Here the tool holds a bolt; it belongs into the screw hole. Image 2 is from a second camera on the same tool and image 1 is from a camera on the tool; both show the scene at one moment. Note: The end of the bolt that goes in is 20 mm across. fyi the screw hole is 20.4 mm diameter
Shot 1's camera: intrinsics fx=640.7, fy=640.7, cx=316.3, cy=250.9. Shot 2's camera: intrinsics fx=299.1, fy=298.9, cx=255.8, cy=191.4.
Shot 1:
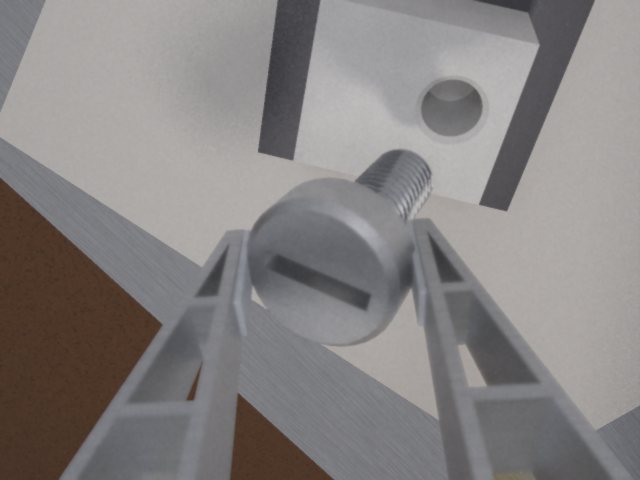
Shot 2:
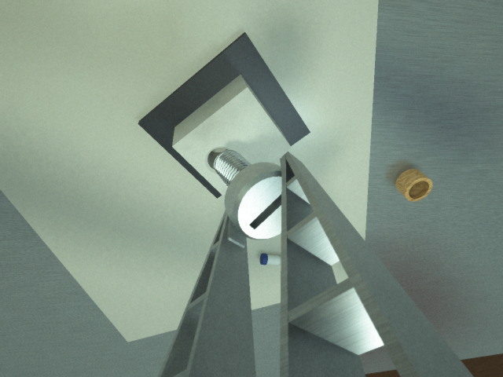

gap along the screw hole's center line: 0.0338 m
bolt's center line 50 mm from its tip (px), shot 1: (339, 252)

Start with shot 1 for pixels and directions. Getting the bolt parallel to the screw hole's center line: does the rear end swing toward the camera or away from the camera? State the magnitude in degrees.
away, 6°

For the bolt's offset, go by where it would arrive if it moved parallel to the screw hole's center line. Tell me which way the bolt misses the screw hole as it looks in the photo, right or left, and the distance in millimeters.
Left, 13.9 millimeters

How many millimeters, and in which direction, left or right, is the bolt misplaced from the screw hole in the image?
13.9 mm, left
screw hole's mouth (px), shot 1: (451, 111)

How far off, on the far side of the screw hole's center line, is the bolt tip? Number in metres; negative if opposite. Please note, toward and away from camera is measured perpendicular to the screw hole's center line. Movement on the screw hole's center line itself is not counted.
0.0080

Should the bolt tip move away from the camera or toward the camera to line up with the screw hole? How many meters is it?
toward, 0.0080 m
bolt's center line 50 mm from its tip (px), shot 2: (259, 196)
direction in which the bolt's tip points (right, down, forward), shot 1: [0.41, -0.45, 0.80]
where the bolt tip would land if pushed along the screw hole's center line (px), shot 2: (224, 141)
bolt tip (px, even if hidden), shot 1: (402, 178)

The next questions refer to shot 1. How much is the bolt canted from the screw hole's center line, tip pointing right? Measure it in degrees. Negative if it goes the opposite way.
14

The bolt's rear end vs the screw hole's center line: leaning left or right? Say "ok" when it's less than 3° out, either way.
left
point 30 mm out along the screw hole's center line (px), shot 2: (223, 181)
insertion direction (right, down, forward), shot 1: [0.17, -0.57, 0.81]
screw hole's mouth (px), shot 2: (220, 160)
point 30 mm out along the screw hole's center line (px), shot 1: (451, 150)
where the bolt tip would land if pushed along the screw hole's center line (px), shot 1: (408, 131)
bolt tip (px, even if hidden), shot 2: (228, 163)

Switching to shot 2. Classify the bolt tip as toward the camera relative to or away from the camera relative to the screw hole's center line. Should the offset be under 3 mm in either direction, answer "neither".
toward

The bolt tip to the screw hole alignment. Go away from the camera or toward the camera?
away
